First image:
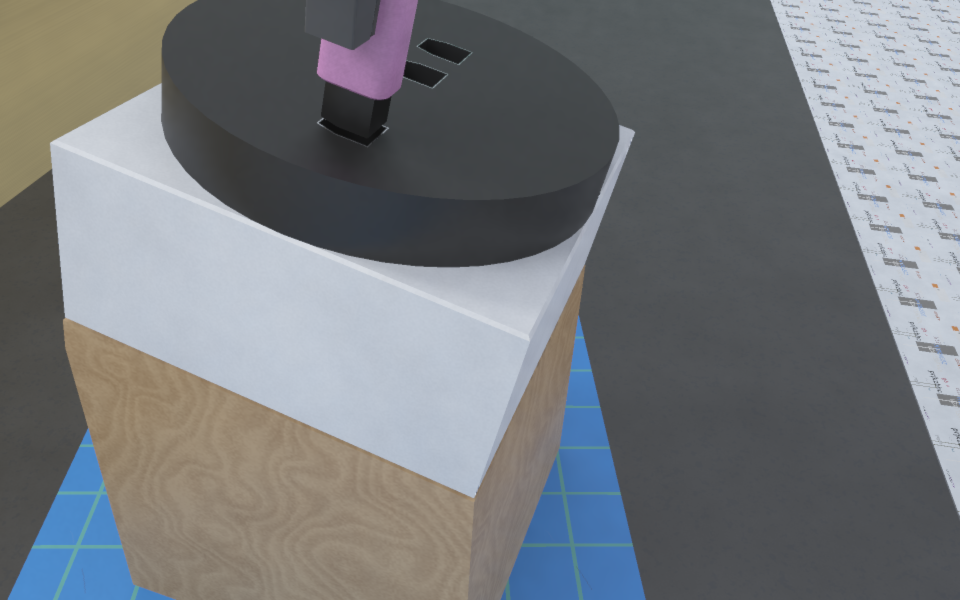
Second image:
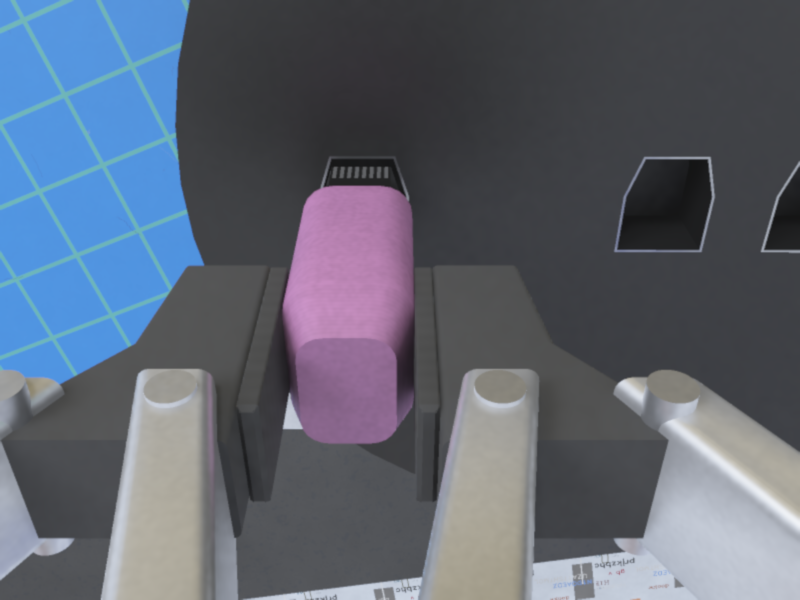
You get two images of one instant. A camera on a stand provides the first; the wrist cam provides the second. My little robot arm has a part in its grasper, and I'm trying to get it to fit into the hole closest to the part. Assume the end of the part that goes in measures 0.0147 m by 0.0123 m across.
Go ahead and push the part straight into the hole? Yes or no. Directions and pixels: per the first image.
Yes. It's lined up and straight, so push it straight in.
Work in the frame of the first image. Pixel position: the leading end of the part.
[352, 121]
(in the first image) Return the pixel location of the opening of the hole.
[351, 126]
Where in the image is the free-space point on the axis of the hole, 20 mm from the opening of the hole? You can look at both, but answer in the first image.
[362, 57]
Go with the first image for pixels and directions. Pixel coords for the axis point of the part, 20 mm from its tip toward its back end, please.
[364, 51]
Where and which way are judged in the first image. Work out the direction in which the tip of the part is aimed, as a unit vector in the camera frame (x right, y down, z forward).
[-0.24, 0.76, 0.61]
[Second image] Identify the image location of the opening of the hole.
[363, 205]
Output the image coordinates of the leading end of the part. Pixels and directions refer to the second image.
[362, 211]
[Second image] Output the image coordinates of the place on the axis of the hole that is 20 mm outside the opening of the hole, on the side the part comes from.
[357, 275]
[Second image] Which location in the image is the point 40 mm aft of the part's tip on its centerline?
[348, 384]
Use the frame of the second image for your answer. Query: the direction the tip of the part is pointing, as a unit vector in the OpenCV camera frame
[0.00, -0.56, 0.83]
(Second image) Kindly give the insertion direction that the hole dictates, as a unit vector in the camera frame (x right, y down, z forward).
[0.00, -0.56, 0.83]
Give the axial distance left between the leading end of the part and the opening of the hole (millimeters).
1.8 mm
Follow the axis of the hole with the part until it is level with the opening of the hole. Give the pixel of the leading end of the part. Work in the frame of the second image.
[363, 205]
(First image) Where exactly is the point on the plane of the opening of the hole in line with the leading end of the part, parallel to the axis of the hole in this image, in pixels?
[351, 127]
